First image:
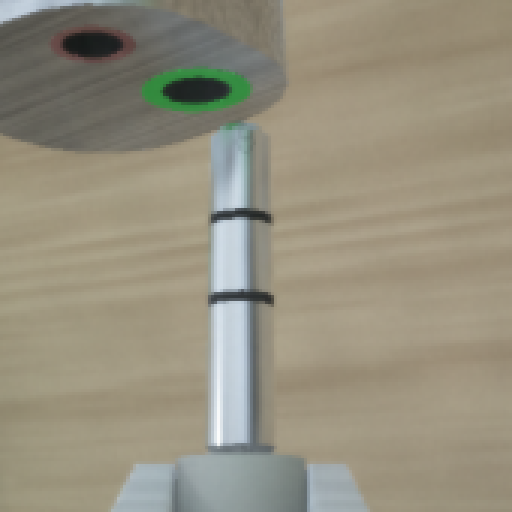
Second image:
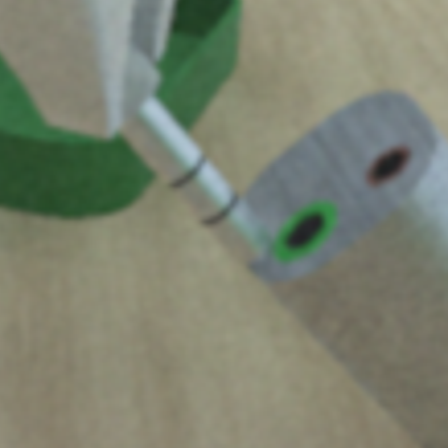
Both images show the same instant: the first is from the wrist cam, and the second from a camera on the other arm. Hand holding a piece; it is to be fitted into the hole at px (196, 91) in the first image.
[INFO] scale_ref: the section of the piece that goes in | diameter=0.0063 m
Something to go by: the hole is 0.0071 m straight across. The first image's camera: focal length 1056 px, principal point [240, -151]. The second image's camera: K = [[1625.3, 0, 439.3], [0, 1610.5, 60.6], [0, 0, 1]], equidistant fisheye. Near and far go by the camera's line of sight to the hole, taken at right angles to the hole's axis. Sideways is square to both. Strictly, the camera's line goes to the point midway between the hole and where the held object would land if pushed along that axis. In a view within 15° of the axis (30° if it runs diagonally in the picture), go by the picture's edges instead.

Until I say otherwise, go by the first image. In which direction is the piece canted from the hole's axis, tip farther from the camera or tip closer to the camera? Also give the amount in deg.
0 deg

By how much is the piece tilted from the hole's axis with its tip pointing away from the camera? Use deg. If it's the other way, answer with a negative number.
0

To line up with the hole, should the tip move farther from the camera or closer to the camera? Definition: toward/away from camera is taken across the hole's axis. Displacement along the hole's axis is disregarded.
Closer

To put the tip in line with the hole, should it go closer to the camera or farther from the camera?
Closer

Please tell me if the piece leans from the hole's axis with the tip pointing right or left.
Right

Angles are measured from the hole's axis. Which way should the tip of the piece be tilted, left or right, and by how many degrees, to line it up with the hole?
Left, 2 degrees

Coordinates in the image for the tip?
[240, 130]

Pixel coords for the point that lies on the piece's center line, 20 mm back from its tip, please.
[240, 337]

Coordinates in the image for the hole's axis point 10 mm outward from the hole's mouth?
[198, 189]

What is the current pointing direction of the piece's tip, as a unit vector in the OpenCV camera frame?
[0.00, -0.82, 0.57]

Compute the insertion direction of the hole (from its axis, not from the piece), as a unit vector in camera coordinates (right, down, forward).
[-0.04, -0.81, 0.58]

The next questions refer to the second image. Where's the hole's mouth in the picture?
[305, 231]

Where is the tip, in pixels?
[257, 252]

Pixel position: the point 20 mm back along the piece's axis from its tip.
[170, 153]

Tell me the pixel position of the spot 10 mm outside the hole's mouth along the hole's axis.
[262, 184]

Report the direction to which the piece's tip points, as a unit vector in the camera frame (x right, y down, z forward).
[0.53, 0.72, 0.44]

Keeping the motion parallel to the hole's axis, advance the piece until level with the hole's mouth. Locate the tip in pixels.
[267, 262]

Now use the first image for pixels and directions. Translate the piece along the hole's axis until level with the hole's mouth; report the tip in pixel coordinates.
[240, 109]

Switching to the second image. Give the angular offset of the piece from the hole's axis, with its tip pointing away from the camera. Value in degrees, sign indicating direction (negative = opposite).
-2
